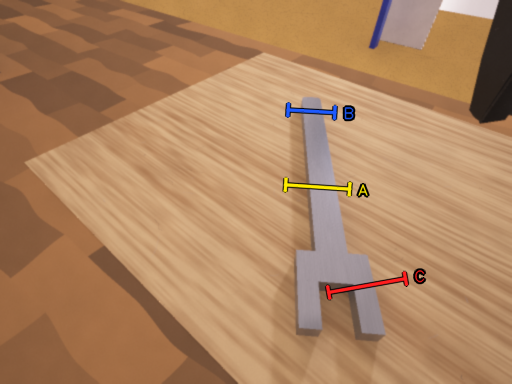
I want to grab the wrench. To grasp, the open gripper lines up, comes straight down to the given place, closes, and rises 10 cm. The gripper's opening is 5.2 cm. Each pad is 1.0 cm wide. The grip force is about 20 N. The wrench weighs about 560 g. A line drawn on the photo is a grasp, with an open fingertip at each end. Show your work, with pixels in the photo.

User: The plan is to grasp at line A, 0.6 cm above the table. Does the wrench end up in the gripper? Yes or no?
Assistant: Open fingertips: (285, 184) and (349, 189)
Way in: clear.
The fingers overlap it by 0.6 cm from their tips.
Width at the pads: 2.0 cm
Once gripped, the pads press on it head-on.
Weight: about 560 g
Center of mass: (320, 186), 0.0 cm horizontally from the middle of where it's gripped
The pads can hold that.
Answer: Yes
